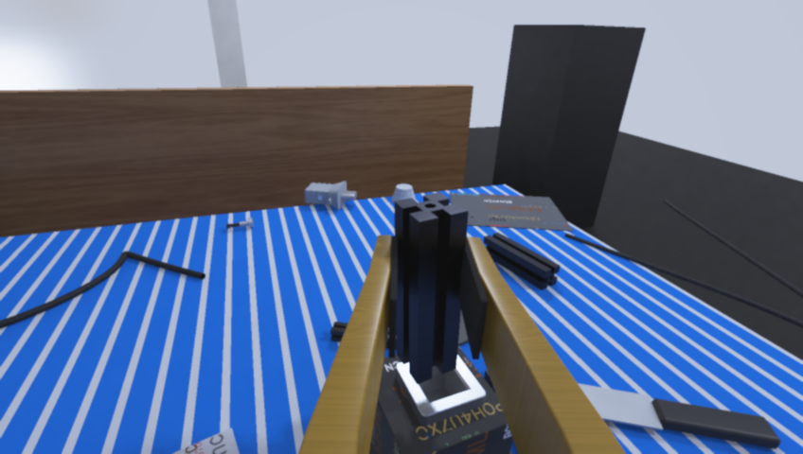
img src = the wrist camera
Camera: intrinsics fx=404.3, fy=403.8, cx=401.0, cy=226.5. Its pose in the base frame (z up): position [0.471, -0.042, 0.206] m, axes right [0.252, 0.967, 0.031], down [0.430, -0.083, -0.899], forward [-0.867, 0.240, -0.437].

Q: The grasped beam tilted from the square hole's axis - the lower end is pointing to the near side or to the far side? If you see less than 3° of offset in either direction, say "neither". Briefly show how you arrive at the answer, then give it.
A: If it were straight, the grasped beam would be seen about 46° from end-on
It's seen about 45° from end-on
Its top leans 46 - 45 = 1° to the near side, so its lower end points to the far side
=> neither
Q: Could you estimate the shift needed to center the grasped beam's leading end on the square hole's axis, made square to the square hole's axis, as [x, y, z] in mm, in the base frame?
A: [-3.6, 9.1, 0.0]
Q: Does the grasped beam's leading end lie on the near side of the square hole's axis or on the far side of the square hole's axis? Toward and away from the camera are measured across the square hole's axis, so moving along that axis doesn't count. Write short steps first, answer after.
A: Lower end at [425, 361], square hole at [439, 378]
Gap along the axis ≈ 16.8 mm
Pushed straight in, it lands at [423, 387]
Its miss has a component of 11.0 px to the near side
Scale that way ≈ 1.62 px/mm
Offset = 11.0 / 1.62 = 6.8 mm
=> near side
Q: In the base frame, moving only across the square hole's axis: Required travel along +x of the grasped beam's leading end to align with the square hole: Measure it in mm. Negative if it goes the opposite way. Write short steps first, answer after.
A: Move right ≈ 7.0 mm, along [0.38, 0.93, 0.00]
Move to the far side ≈ 6.8 mm, along [-0.93, 0.38, 0.00]
x: 7.0 × 0.38 + 6.8 × -0.93 = -3.7 mm
=> -3.7
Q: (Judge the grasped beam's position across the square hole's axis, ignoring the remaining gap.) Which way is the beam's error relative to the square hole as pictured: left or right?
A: Left
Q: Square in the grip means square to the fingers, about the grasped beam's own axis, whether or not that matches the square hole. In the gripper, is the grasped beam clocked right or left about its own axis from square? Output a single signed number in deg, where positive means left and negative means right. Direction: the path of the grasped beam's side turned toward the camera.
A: -26
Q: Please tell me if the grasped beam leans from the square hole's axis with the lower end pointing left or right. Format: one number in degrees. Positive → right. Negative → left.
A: 2
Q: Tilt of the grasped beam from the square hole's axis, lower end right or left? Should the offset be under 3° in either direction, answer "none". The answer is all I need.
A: none
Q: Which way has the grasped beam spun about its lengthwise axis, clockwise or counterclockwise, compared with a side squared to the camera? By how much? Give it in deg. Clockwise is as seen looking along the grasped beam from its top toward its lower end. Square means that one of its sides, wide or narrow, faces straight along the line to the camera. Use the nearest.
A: 31° counterclockwise
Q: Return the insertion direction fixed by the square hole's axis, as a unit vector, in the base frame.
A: [0.00, 0.00, -1.00]
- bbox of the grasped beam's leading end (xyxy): [396, 340, 456, 384]
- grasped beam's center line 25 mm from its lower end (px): [427, 317]
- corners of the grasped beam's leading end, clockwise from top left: [396, 354], [433, 340], [456, 368], [416, 384]
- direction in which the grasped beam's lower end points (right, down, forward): [0.01, 0.89, 0.45]
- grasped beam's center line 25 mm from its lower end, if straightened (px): [429, 317]
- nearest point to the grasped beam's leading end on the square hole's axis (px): [441, 352]
